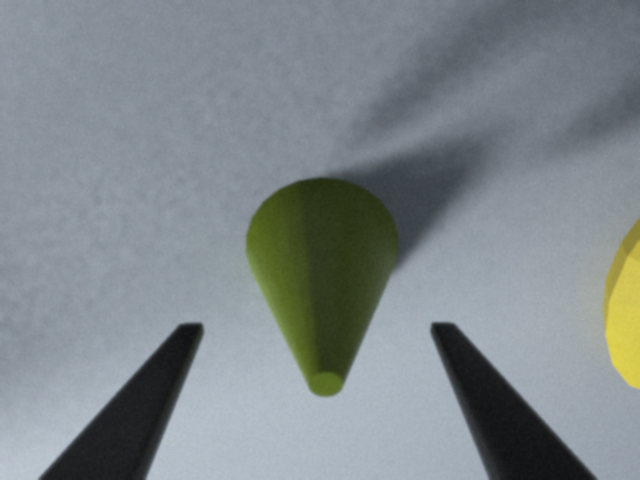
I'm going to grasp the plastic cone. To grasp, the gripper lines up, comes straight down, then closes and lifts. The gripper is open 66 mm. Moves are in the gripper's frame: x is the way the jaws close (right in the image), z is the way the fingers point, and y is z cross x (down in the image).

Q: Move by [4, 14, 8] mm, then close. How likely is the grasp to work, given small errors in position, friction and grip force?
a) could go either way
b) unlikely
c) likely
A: a

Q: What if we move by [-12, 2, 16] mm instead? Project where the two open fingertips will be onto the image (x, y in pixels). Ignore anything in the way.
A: [183, 300] and [380, 299]

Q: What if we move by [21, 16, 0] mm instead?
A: [278, 367] and [489, 366]
